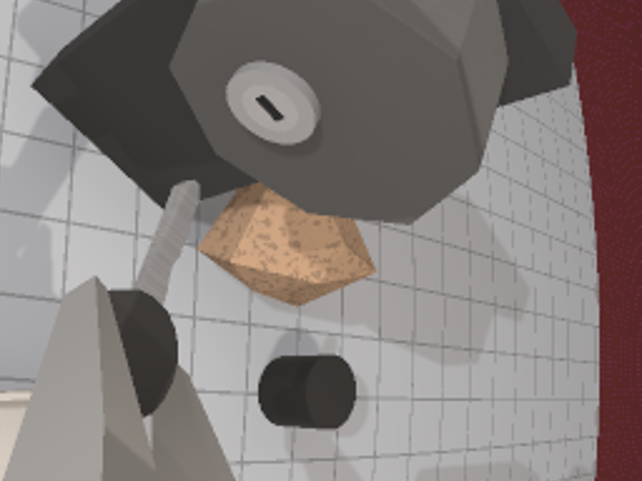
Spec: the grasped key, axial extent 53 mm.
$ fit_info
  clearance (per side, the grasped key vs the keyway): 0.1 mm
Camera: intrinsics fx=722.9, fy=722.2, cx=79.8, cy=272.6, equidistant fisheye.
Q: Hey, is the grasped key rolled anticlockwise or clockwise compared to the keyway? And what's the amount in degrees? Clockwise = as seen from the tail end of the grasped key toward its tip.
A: Unclear from this view: probably between 25° clockwise and 3° anticlockwise. I'd look again from closer, or from another side.
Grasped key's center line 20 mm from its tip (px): [161, 263]
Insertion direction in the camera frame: [0.52, -0.77, 0.37]
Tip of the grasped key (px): [192, 183]
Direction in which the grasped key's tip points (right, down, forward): [0.37, -0.87, 0.33]
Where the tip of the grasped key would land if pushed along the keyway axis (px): [226, 129]

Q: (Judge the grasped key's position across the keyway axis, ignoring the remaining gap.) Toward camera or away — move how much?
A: 14.3 mm toward the camera.

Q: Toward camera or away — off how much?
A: 14.3 mm away from the camera.

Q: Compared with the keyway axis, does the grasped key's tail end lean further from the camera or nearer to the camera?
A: Further

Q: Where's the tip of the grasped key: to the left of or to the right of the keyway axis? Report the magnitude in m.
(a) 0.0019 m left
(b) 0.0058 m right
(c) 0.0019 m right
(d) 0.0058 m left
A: d

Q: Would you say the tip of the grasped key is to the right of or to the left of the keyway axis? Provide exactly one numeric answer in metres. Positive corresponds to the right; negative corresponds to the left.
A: -0.0058
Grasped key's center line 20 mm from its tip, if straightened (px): [147, 254]
